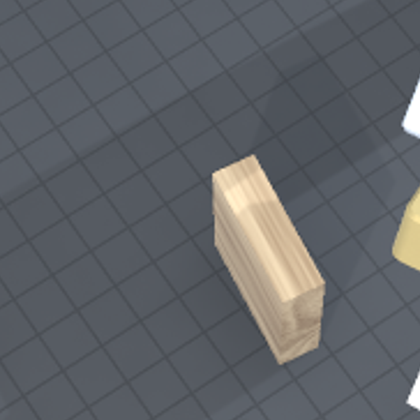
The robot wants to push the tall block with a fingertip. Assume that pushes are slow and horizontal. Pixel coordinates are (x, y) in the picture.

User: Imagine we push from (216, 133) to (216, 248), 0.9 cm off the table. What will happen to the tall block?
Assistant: It slides, and turns counterclockwise by about 20° (seen from above).
